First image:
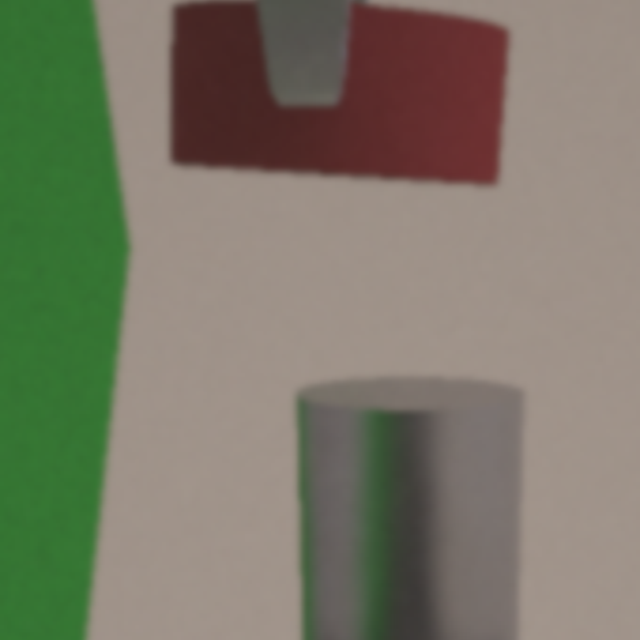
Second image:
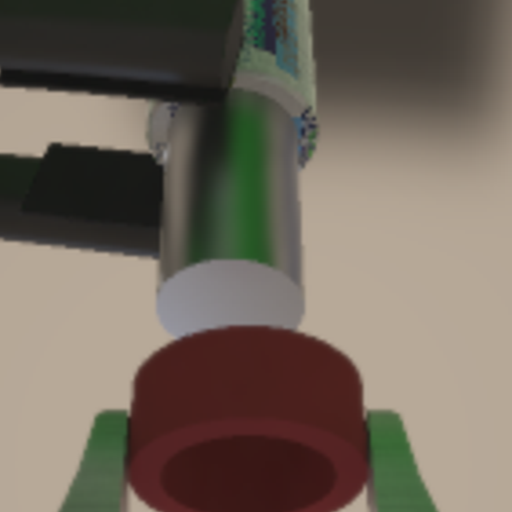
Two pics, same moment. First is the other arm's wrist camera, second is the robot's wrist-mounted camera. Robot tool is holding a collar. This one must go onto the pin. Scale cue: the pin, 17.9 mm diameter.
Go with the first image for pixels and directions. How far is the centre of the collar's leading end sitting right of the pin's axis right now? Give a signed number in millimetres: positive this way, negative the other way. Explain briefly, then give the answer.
Leading end at (335, 176), pin at (410, 391)
Gap along the axis ≈ 15.9 mm
Pushed straight on, it lands at (339, 388)
Its miss has a component of 71.3 px left
Scale that way ≈ 12.75 px/mm
Offset = 71.3 / 12.75 = 5.6 mm
So: -5.6
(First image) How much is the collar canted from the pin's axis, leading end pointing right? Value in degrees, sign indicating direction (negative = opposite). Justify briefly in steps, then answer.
Leading end at (335, 176)
10 mm back along its center line: (341, 32)
If it were straight, that would be at (333, 32)
The difference has a component of 8.2 px right
At about 13.65 px/mm, that's 8.2 / 13.65 = 0.6 mm
Its back end leans asin(0.6 / 10) = 3° that way, so its leading end points left
So: -3
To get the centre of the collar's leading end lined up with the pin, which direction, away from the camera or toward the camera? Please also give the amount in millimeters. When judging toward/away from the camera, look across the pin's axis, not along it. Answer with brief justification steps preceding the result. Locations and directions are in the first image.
The first image: leading end at (335, 176), pin at (410, 391)
The second image: leading end at (247, 390), pin at (230, 309)
Let g be the gap along the axis, d the offset away from the first image's camera, and s the offset to the right in the first image
s ≈ -5.6 mm
In the first image it looks 16.0 mm out along the axis: 0.99 g + 0.14 d = 16.0
In the second image it looks 1.9 mm across the axis (right is positive): 1.0 d + 0.04 s = 1.9
Solving: g = 15.9 mm, d = 2.1 mm
So: Toward, 2.1 mm
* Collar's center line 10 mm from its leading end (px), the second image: (248, 473)
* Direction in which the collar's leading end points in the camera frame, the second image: [-0.01, -0.88, 0.47]
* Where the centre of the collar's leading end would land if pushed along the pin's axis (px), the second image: (247, 277)
